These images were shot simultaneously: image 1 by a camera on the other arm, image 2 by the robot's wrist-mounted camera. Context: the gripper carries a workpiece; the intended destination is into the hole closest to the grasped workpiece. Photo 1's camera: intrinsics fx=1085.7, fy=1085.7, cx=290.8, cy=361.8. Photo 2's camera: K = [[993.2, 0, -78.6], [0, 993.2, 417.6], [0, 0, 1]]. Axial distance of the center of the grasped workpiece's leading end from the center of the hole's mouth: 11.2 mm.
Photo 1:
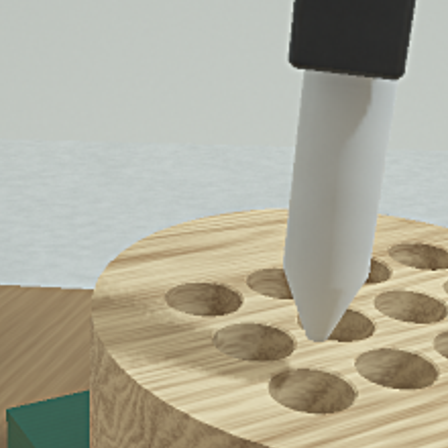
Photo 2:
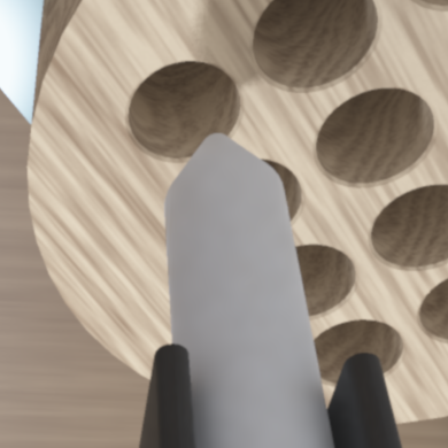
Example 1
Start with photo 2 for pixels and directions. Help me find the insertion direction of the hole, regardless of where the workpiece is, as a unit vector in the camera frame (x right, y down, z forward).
[0.12, -0.74, 0.66]
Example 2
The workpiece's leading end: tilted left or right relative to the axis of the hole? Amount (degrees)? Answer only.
0°
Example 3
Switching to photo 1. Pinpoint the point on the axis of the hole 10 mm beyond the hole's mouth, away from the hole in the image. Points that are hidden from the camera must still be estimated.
[316, 352]
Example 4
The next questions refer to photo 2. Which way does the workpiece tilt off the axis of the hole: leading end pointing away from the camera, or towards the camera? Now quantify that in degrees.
0°
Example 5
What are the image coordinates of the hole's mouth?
[183, 113]
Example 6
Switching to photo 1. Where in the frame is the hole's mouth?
[311, 388]
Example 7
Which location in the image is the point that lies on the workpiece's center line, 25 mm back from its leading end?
[329, 240]
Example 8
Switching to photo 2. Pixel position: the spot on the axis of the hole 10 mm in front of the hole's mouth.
[186, 142]
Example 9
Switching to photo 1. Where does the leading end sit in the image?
[316, 337]
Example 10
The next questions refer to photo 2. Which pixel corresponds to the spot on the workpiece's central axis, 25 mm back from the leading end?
[226, 228]
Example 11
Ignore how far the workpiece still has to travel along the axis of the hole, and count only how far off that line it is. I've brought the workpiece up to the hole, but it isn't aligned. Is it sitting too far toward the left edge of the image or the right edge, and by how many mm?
The right edge, 5 mm
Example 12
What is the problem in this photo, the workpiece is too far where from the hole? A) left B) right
B
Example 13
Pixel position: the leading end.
[216, 145]
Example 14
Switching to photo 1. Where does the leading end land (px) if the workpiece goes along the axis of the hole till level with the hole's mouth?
[311, 377]
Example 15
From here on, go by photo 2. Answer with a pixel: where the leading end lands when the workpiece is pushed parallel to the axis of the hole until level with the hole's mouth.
[212, 112]
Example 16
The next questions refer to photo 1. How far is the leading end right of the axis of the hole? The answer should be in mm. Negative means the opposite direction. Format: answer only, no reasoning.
0
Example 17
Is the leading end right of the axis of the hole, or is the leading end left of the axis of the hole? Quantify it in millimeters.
0 mm
